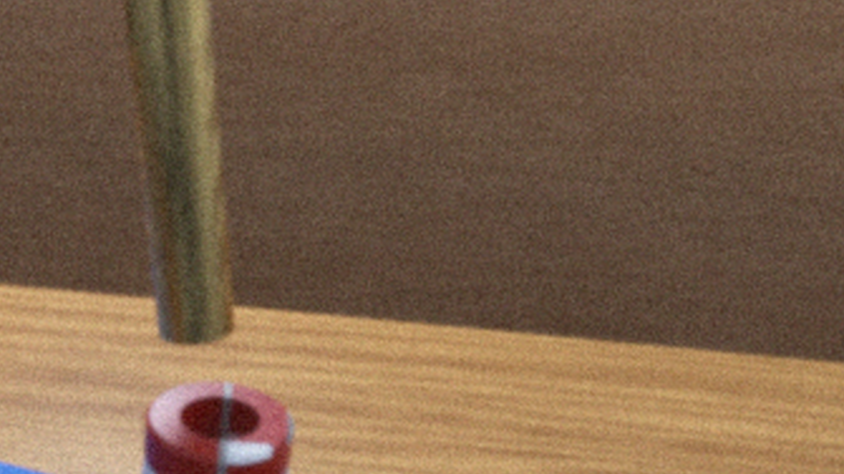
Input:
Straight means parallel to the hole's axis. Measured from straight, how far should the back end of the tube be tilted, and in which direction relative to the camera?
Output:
7°, toward the camera
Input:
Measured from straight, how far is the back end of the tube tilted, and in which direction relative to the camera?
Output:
7°, away from the camera
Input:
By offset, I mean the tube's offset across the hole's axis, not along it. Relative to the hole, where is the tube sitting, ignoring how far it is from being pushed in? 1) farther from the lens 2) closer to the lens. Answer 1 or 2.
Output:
1
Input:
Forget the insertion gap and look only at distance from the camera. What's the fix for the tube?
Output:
Move it toward the camera.
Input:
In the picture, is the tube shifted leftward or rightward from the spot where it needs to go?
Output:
It's shifted leftward.
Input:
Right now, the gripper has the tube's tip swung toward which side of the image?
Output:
Right
